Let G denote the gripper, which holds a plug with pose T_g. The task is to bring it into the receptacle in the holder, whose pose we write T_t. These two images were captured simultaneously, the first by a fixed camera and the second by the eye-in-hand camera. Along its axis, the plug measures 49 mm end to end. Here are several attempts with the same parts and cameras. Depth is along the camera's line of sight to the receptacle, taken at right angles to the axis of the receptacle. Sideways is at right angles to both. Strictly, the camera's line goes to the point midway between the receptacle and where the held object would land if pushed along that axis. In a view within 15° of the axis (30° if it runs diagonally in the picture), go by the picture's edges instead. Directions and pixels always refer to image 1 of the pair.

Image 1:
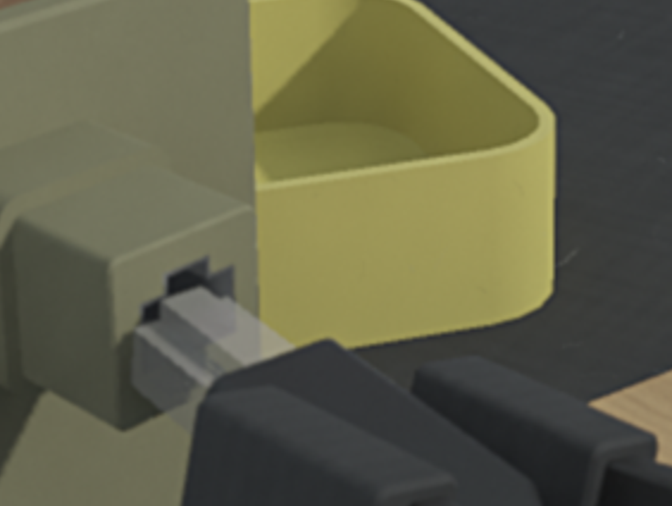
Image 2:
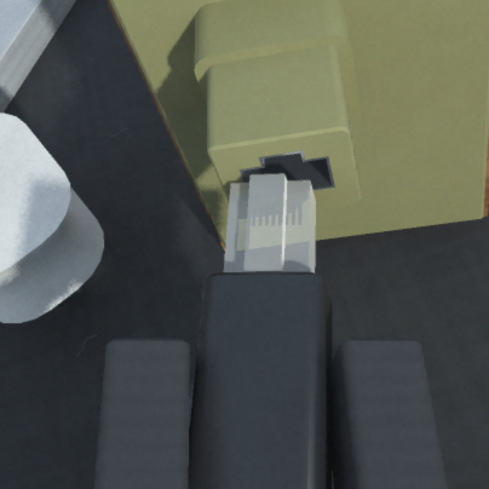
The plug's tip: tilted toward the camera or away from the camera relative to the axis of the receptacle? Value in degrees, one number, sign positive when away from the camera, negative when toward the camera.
2
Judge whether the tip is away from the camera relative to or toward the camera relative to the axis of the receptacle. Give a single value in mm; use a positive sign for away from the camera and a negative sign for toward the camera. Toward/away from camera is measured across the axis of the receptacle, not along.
-1.1
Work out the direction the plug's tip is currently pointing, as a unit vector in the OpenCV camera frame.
[-0.56, -0.32, 0.76]

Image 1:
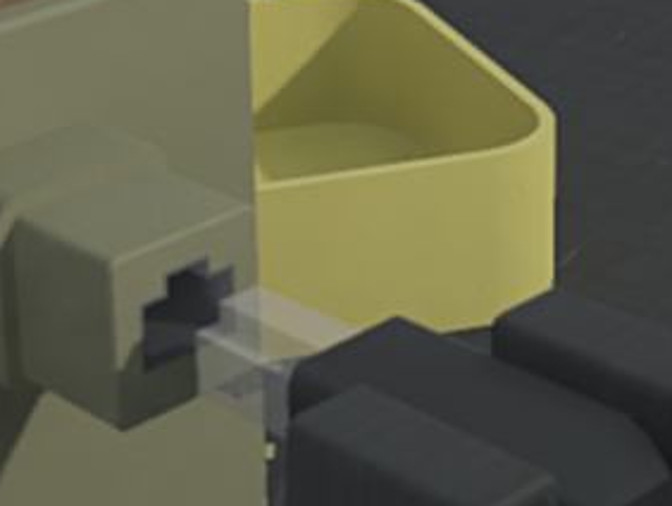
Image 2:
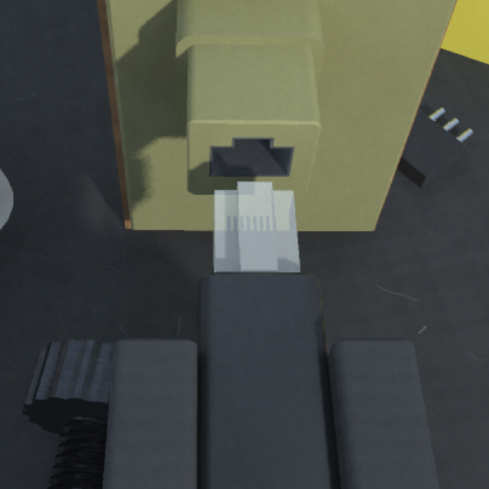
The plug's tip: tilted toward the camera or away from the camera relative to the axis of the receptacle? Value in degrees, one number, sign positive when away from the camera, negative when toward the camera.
0
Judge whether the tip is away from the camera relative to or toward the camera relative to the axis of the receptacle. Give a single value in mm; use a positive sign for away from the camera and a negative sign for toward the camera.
0.0
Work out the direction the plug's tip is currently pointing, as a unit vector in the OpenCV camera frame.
[-0.65, -0.21, 0.73]

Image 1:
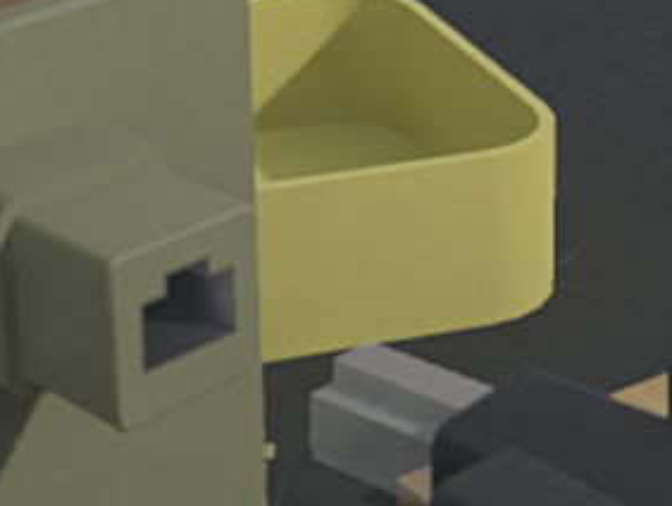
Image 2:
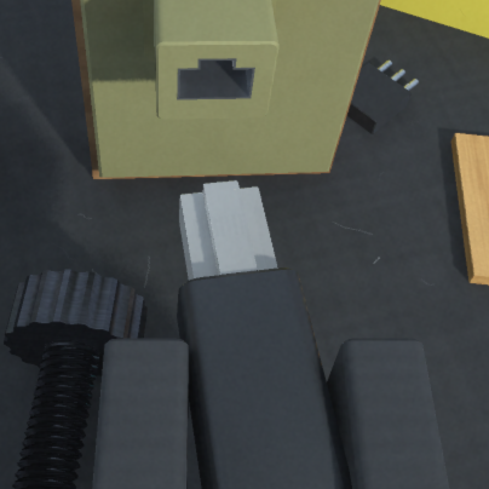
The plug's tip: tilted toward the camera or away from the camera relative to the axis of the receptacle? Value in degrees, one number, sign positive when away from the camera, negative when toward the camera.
-4
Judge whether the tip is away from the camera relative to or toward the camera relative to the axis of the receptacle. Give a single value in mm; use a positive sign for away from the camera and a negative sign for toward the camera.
-1.4
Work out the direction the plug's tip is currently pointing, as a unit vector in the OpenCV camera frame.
[-0.72, -0.19, 0.67]

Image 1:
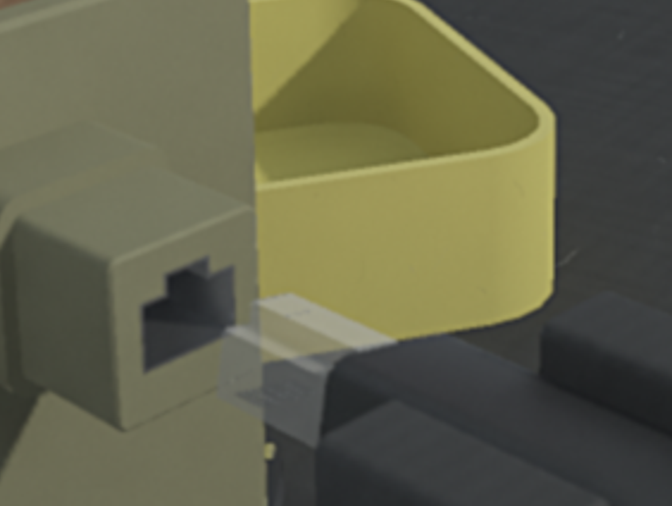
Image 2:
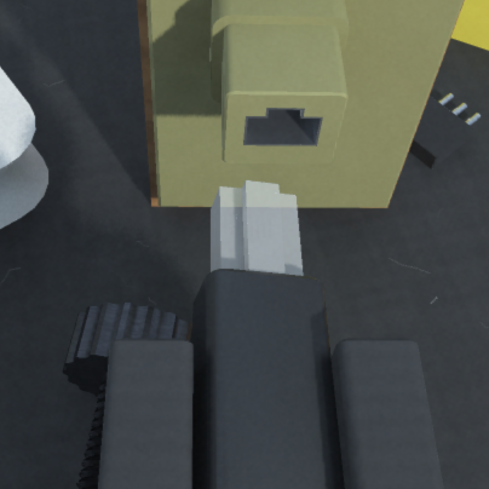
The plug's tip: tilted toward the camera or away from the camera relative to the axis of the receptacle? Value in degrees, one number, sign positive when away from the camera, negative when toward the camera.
0
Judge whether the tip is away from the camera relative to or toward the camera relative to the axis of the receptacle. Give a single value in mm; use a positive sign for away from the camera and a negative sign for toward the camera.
-7.9
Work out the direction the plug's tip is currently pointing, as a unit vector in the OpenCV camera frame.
[-0.65, -0.21, 0.73]

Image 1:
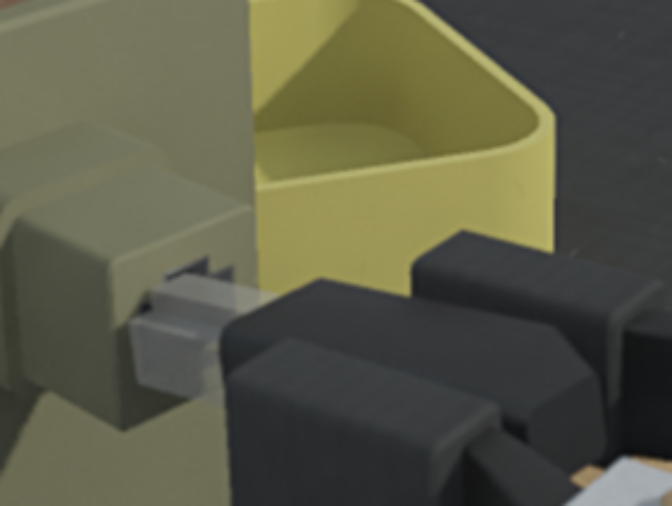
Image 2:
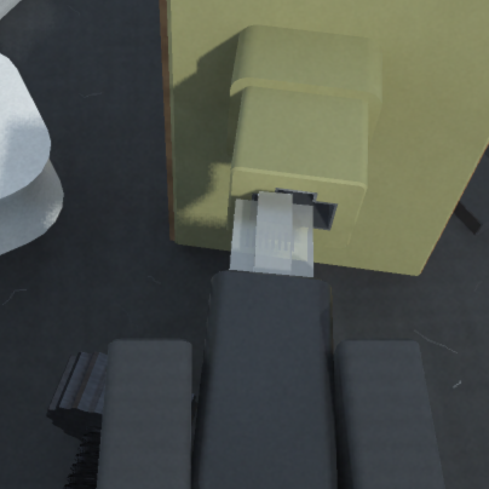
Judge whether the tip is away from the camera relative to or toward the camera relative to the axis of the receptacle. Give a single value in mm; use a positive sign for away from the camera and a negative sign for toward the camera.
-2.3
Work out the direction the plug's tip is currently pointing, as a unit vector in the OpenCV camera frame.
[-0.67, -0.06, 0.74]

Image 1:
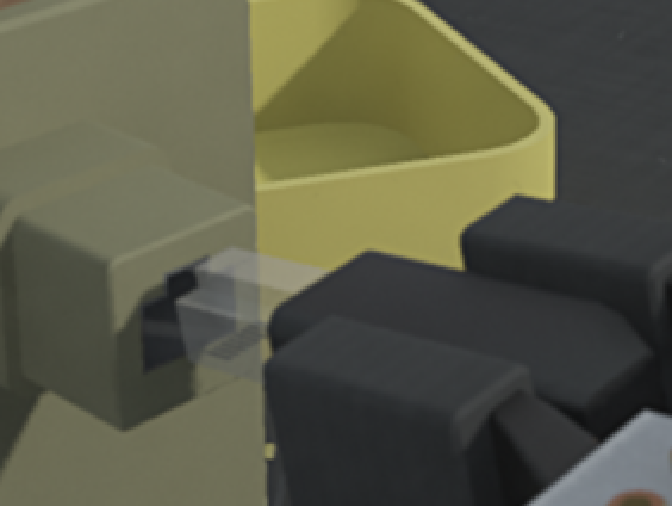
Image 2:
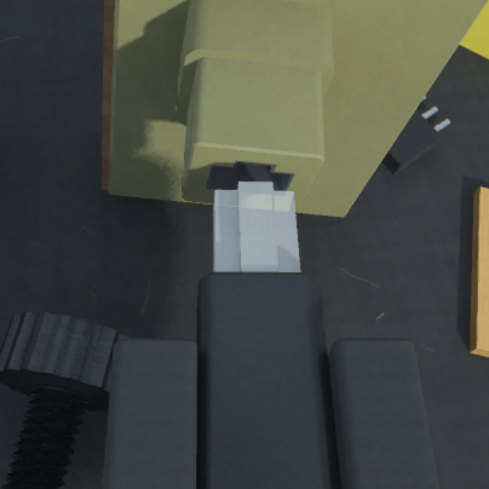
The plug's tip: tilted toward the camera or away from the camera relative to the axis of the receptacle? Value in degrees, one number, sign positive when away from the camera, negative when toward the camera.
3
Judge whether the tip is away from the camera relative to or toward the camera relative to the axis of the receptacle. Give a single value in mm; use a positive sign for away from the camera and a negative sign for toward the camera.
-1.9
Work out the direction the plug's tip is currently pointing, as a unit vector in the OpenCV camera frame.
[-0.66, -0.07, 0.74]
